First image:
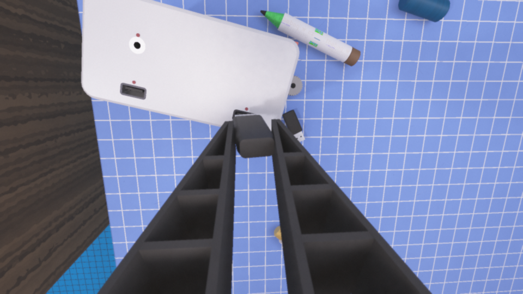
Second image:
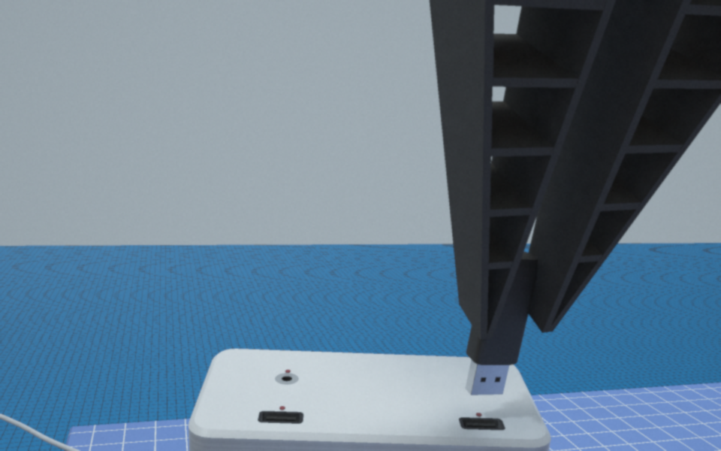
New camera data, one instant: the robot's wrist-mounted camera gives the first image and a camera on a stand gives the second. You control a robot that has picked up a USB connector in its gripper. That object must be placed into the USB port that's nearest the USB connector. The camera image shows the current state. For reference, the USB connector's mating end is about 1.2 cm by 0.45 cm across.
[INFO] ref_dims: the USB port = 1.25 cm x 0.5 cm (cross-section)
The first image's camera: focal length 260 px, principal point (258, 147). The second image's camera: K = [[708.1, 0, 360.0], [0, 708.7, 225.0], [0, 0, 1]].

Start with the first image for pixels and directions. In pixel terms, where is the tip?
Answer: (245, 118)

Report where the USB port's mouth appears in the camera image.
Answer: (244, 117)

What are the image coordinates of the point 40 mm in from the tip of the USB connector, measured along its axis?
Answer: (254, 141)

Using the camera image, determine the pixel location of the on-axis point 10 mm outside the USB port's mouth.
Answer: (244, 121)

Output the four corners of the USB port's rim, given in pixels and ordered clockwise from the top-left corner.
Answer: (235, 110), (255, 115), (253, 123), (233, 118)

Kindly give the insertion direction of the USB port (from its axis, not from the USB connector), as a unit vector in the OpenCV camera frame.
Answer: [-0.05, -0.35, 0.94]

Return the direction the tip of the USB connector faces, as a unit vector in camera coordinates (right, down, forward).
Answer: [-0.15, -0.36, 0.92]

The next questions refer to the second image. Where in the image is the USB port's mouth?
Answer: (481, 423)

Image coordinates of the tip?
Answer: (483, 391)

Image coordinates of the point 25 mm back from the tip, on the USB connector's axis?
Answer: (499, 322)

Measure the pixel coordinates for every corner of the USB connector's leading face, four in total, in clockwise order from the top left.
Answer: (464, 388), (496, 388), (503, 394), (470, 395)

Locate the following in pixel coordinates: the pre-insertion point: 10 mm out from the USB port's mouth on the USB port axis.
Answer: (484, 396)

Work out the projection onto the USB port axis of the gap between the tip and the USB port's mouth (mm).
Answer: 10.6 mm

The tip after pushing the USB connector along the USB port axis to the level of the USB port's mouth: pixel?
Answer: (480, 420)

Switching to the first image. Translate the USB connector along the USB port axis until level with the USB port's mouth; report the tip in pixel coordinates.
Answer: (245, 113)

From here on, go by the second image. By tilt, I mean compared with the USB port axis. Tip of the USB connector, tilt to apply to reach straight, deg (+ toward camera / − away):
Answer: -2°

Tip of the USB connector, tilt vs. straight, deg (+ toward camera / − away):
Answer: 2°

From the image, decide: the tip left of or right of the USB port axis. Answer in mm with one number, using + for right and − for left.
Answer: -0.5

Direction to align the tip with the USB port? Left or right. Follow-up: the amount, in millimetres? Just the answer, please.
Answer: right, 0.5 mm

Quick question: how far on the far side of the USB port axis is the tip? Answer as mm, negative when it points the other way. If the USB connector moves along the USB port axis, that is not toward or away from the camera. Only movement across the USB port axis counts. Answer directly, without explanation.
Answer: 2.1

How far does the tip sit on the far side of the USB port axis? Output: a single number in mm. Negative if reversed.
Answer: 2.1

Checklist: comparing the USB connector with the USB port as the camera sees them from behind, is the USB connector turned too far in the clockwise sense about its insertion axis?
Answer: No

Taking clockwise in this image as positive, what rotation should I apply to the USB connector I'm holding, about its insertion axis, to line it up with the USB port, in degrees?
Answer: +16°

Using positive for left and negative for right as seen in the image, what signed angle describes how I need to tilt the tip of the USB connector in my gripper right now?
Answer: -5°

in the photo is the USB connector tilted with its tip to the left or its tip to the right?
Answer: left

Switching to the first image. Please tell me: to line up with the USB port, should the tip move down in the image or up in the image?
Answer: down

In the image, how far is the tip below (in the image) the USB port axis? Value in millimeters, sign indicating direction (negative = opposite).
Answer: -2.1
